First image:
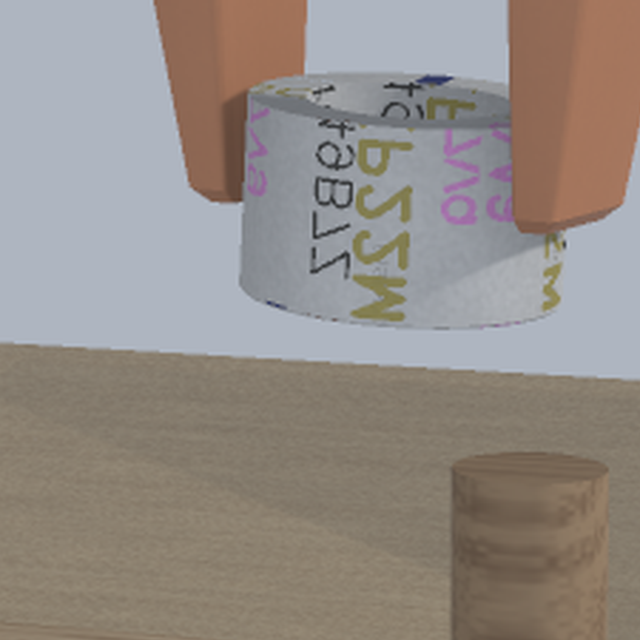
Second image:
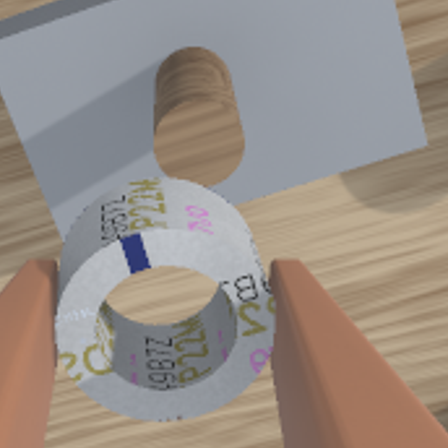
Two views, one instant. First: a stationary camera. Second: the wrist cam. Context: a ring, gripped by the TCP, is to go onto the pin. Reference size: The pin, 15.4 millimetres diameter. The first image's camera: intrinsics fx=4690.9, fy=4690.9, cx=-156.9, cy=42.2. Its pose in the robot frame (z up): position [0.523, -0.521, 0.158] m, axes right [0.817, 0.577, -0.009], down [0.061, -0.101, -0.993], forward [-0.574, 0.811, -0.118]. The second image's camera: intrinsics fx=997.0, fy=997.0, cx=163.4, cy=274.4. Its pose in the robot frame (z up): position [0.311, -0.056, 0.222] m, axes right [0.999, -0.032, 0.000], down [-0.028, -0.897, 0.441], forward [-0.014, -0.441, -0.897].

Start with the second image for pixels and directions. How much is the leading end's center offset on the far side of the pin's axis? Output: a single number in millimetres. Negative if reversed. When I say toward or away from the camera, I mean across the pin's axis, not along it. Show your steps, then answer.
The second image: leading end at (159, 269), pin at (198, 145)
The first image: leading end at (399, 293), pin at (530, 468)
Let g be the gap along the axis, d the offset away from the second image's camera, and s the offset to the right in the second image
s ≈ -7.3 mm
In the second image it looks 18.7 mm out along the axis: 0.32 g + 0.94 d + 0.06 s = 18.7
In the first image it looks 16.5 mm out along the axis: 0.98 g - 0.18 d - 0.09 s = 16.5
Solving: g = 18.7 mm, d = 14.0 mm
So: 14.0
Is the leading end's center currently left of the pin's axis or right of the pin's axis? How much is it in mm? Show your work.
Leading end at (159, 269), pin at (198, 145)
Gap along the axis ≈ 18.8 mm
Pushed straight on, it lands at (159, 222)
Its miss has a component of 42.3 px left
Scale that way ≈ 5.84 px/mm
Offset = 42.3 / 5.84 = 7.2 mm
So: 7.2 mm left
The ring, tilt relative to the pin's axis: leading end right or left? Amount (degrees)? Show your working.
Leading end at (159, 269)
10 mm back along its center line: (162, 299)
If it were straight, that would be at (158, 298)
The difference has a component of 4.0 px right
At about 6.73 px/mm, that's 4.0 / 6.73 = 0.6 mm
Its tail end leans asin(0.6 / 10) = 3° that way, so its leading end points left
So: 3 deg left
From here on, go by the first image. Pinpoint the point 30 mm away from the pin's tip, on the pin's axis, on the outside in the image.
(532, 167)
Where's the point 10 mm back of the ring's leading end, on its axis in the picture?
(405, 192)
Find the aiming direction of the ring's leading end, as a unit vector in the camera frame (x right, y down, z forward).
[-0.03, 0.99, 0.16]
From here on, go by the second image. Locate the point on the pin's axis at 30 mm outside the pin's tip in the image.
(205, 213)
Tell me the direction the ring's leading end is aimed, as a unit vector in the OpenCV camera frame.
[-0.06, -0.45, 0.89]
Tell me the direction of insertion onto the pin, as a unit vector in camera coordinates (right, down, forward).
[0.00, -0.44, 0.90]
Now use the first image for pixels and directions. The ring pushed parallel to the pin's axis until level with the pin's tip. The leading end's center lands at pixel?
(399, 484)
